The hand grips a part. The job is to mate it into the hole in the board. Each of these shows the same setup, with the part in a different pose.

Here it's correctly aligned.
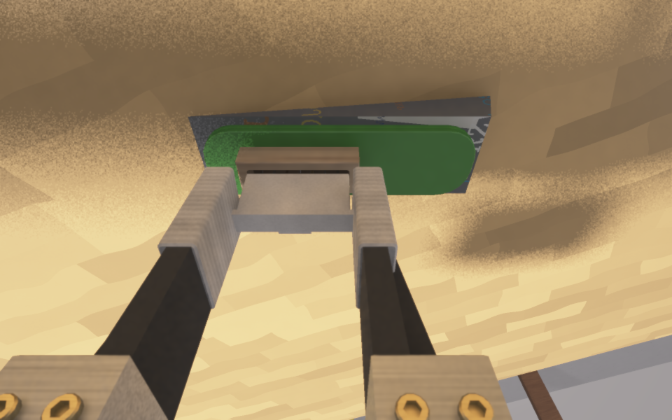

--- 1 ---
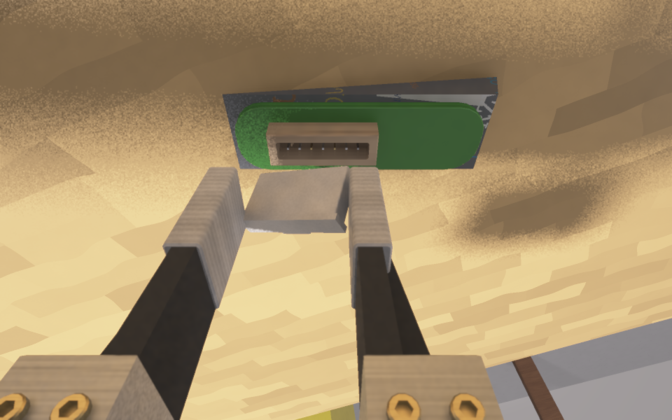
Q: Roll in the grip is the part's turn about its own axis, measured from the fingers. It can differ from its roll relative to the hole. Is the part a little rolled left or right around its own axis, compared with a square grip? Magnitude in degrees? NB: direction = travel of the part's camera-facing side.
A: Left, 24°
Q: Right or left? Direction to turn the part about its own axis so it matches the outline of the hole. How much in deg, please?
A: Right, 22°

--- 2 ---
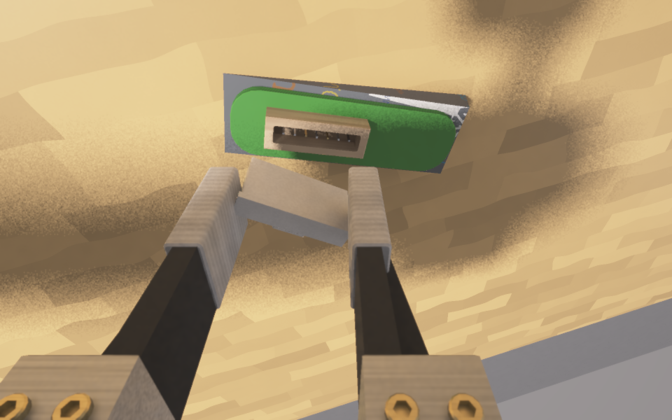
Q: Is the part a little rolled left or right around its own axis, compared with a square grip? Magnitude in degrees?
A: Right, 25°
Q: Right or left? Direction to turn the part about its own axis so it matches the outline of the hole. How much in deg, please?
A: Left, 15°

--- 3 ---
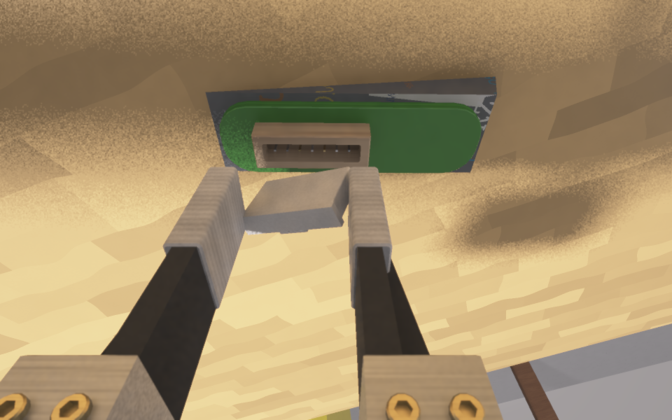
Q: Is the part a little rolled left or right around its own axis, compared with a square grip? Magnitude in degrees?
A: Left, 24°
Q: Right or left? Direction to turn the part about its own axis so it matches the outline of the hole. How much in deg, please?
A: Right, 25°

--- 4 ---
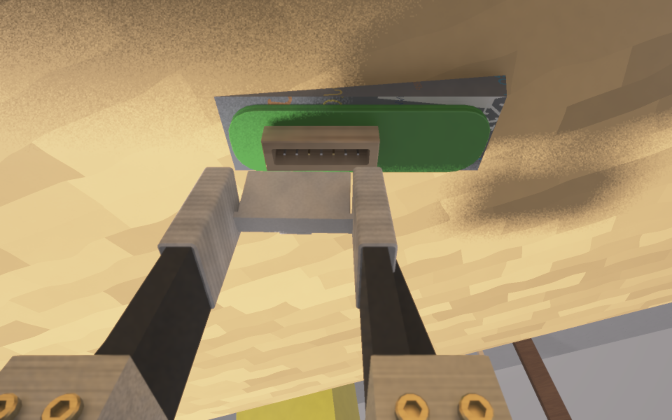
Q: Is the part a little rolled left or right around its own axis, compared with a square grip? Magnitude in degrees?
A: Left, 1°
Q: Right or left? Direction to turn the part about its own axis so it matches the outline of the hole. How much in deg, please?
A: Right, 1°

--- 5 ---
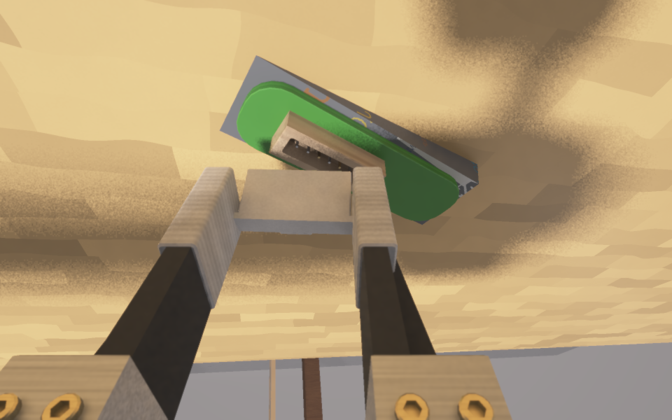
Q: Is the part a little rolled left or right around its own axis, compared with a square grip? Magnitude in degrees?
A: 0°
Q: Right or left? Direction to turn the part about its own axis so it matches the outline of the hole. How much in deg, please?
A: Right, 33°

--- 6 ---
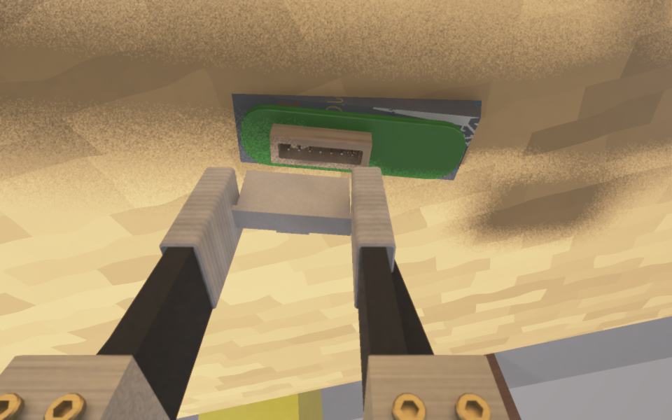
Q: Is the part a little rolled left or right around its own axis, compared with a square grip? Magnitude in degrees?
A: Right, 6°
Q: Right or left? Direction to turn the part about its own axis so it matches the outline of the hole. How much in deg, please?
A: Left, 1°

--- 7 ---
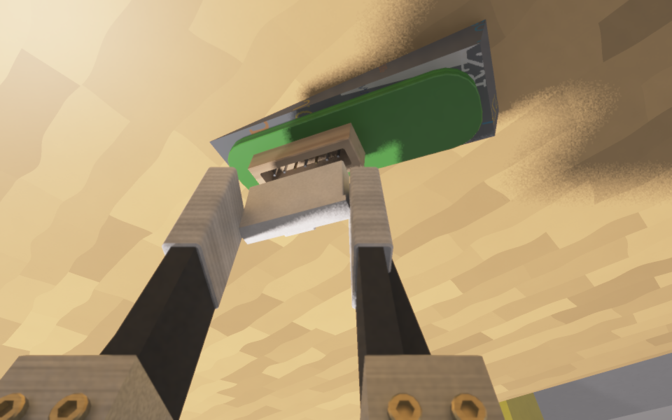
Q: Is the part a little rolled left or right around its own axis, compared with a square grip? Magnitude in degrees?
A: Left, 20°
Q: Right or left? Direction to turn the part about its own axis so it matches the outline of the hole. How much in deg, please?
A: Left, 4°
